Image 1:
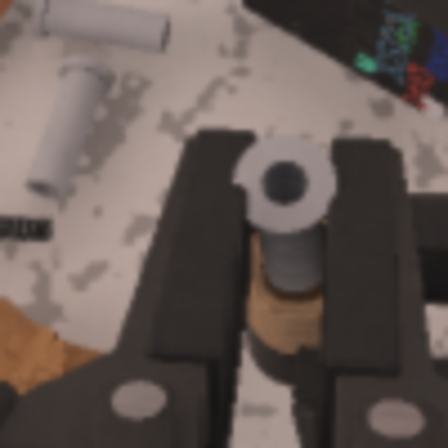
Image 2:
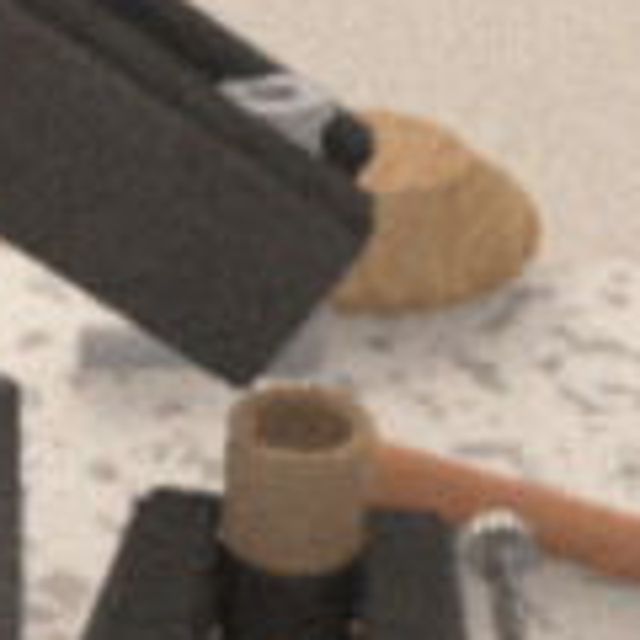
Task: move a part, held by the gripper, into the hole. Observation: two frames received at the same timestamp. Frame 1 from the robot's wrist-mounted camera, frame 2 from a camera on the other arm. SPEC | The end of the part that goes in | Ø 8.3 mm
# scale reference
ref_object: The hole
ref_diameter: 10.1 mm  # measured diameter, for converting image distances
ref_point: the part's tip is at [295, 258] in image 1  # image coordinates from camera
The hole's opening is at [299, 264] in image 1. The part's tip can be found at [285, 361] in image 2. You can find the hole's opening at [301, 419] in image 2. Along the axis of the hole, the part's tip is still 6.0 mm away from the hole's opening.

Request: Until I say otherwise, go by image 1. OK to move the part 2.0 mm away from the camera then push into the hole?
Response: Not yet. Swing the part's back end 3° right and 6° away from the camera, pivoting on its tip. Then make that move, and guide it straight in.
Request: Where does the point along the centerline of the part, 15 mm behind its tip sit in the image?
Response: [289, 219]
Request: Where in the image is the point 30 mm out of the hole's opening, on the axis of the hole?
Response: [302, 154]
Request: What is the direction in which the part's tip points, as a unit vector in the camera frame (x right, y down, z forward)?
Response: [0.07, 0.53, 0.85]
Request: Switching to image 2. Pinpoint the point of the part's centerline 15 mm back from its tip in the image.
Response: [278, 216]
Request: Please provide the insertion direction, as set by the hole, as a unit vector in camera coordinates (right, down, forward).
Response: [-0.06, 0.91, 0.42]
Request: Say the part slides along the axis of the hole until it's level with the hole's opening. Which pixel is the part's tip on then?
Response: [281, 415]
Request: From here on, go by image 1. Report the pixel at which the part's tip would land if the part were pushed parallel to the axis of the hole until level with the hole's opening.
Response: [295, 278]
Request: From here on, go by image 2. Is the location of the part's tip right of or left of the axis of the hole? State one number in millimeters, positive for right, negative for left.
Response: -2.0
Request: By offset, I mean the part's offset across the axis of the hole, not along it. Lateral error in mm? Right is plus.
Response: -2.0 mm
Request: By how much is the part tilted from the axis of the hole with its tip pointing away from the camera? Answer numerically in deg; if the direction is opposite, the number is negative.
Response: -3
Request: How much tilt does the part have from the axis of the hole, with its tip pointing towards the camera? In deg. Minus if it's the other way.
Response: 3
